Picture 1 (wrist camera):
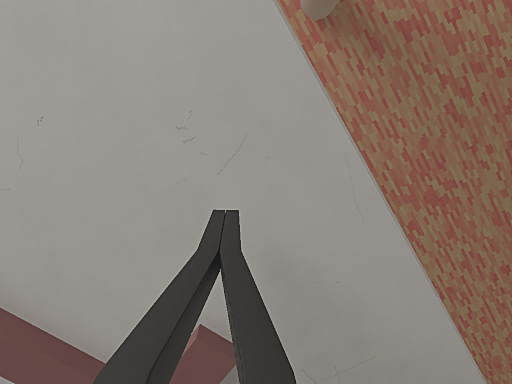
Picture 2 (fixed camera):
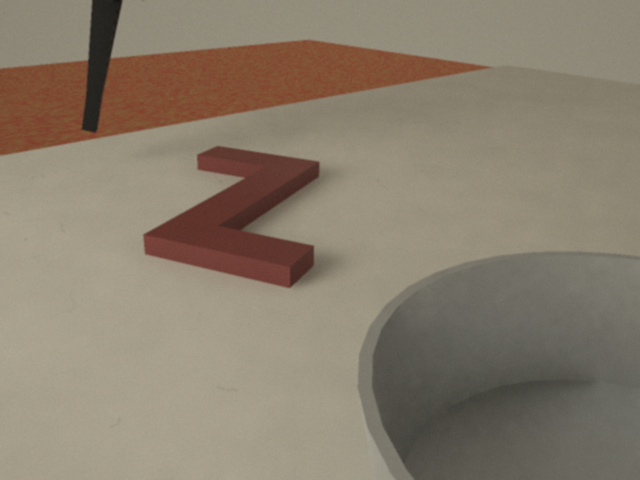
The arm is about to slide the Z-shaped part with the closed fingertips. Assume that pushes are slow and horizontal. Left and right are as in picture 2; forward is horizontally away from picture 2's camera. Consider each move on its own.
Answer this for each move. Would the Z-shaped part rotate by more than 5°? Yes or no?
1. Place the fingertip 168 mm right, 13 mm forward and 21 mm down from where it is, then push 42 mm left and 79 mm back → No
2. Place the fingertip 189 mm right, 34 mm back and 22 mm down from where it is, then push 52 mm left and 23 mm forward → Yes
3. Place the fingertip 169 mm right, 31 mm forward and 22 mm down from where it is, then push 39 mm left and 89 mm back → No
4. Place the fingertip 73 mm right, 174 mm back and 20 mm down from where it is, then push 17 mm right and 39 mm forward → No
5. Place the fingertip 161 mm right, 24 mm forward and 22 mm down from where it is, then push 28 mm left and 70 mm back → No
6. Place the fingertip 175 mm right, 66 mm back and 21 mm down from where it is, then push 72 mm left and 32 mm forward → Yes
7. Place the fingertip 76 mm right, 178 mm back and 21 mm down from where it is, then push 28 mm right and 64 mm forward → No
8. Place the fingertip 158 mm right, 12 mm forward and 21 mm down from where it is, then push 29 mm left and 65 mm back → No
